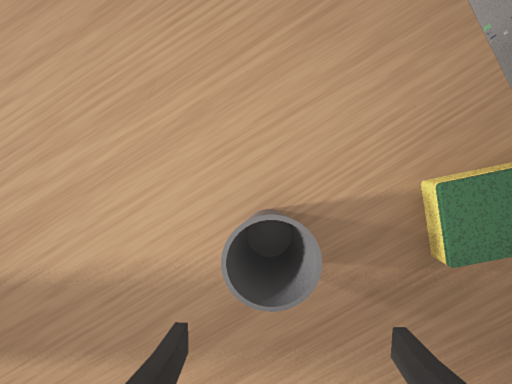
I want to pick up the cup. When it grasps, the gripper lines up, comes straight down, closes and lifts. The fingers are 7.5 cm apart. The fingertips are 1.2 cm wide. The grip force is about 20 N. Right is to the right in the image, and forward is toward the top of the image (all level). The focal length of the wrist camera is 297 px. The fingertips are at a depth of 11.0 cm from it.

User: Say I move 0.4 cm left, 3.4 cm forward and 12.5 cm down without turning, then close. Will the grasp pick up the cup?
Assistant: No

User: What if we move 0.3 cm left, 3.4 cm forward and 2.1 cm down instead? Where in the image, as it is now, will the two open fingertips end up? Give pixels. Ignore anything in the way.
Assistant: [192, 234] and [368, 237]

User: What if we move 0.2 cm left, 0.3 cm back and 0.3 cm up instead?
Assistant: [179, 351] and [388, 356]

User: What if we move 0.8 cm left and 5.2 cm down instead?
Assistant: [197, 279] and [334, 281]

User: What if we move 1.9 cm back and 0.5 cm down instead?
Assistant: [193, 373] and [382, 378]
